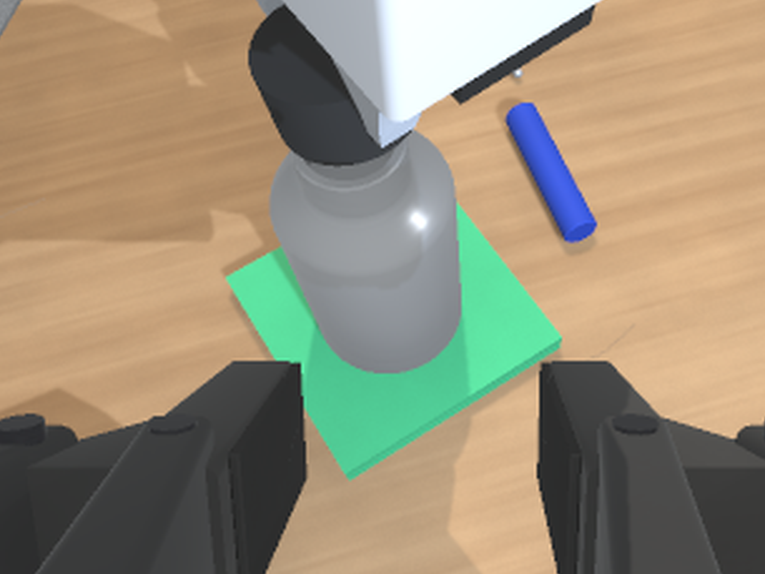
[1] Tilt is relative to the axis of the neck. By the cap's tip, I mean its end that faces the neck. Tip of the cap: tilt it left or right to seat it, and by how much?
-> Left by 4°
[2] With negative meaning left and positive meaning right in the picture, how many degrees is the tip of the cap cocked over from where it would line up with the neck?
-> 4°
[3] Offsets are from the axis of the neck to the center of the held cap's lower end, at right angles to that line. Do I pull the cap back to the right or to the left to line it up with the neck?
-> left
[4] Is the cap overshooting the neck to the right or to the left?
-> right
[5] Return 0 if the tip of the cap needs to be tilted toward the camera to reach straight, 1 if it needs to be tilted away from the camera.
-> 1
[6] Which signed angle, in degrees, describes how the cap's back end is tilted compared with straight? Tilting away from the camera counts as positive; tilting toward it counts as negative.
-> +5°
